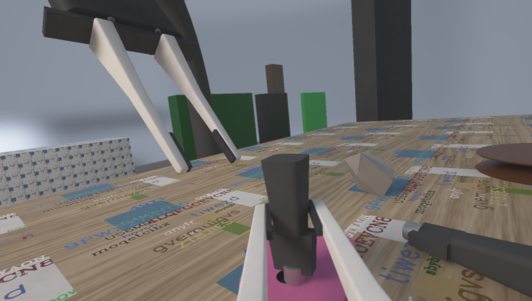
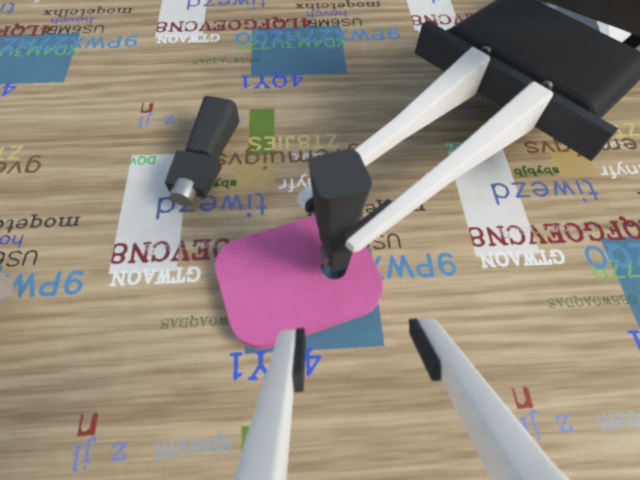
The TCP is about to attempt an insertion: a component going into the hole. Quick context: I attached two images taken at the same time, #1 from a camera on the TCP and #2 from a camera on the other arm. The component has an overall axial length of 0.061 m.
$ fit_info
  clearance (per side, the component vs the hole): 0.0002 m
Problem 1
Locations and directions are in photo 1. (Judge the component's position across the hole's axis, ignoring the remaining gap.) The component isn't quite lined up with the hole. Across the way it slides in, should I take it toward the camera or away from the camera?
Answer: away
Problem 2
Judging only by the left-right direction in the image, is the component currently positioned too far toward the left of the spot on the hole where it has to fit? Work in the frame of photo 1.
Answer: No
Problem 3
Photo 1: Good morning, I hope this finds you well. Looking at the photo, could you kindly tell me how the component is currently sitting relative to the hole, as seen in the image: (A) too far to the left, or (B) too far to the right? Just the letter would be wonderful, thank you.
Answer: B
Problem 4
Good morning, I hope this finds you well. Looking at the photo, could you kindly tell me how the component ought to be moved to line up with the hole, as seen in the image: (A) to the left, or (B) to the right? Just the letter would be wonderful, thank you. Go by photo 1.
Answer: A
